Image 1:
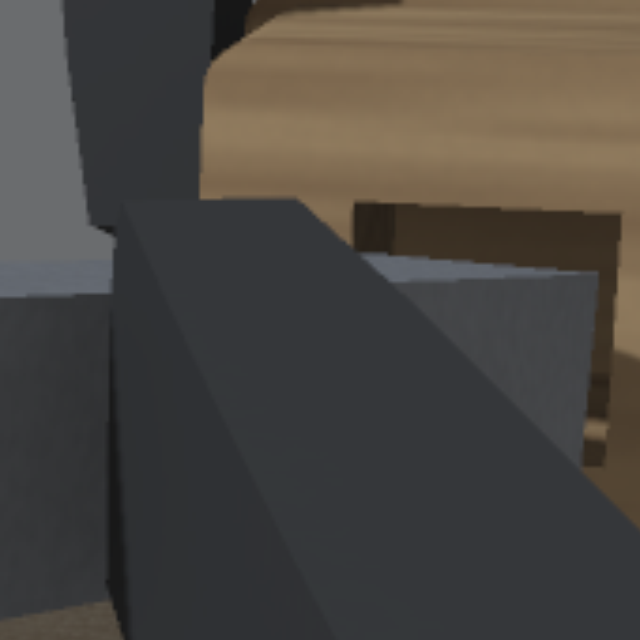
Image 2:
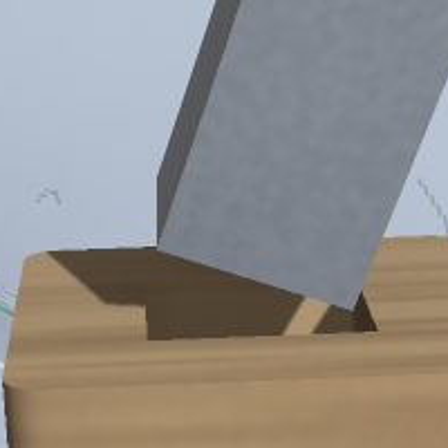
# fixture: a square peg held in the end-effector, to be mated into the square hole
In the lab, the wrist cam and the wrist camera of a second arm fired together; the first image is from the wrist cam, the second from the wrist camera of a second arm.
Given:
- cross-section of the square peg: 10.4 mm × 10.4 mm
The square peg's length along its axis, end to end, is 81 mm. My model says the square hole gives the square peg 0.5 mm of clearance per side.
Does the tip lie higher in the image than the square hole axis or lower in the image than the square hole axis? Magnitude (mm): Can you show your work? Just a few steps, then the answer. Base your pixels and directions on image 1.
Tip at (472, 381), square hole at (478, 333)
Gap along the axis ≈ 2.8 mm
Pushed straight in, it lands at (477, 368)
Its miss has a component of 35.0 px down in the image
Scale that way ≈ 21.85 px/mm
Offset = 35.0 / 21.85 = 1.6 mm
Final answer: lower, 1.6 mm
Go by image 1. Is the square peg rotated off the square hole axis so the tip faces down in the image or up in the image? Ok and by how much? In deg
down, 7°
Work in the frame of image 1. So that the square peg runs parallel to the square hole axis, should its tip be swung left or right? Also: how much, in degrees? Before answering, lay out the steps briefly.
Tip at (472, 381)
30 mm back along its center line: (131, 414)
If it were straight, that would be at (408, 546)
The difference has a component of 290.8 px left
At about 28.2 px/mm, that's 290.8 / 28.2 = 10.3 mm
Its back end leans asin(10.3 / 30) = 20° that way, so its tip points right
Final answer: left, 20°
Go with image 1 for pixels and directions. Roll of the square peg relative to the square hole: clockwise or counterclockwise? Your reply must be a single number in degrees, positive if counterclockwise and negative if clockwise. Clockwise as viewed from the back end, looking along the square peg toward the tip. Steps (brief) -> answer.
Across its tip, its midline runs from (462, 497) to (483, 263)
Matched to the square hole, that would run from (462, 497) to (483, 263)
So it's rolled about 0°
Final answer: 0
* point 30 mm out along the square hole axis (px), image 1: (416, 484)
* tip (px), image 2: (251, 242)
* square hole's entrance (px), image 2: (255, 303)
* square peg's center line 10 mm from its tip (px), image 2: (318, 59)
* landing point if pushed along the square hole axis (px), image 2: (252, 295)
